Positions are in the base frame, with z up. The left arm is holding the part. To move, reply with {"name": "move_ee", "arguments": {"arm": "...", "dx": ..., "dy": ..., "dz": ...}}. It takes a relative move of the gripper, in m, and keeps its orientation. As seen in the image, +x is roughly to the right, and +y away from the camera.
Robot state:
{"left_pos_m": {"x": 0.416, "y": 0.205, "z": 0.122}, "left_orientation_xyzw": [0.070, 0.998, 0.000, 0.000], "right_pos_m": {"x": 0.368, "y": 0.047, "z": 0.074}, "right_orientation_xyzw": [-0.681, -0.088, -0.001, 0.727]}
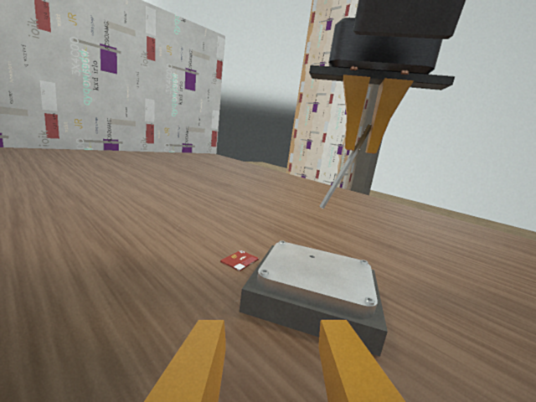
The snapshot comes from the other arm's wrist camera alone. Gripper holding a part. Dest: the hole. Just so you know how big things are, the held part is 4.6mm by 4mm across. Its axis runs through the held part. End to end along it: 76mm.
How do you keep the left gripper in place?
{"name": "move_ee", "arguments": {"arm": "left", "dx": 0.000, "dy": 0.000, "dz": 0.000}}
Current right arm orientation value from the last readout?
[-0.681, -0.088, -0.001, 0.727]
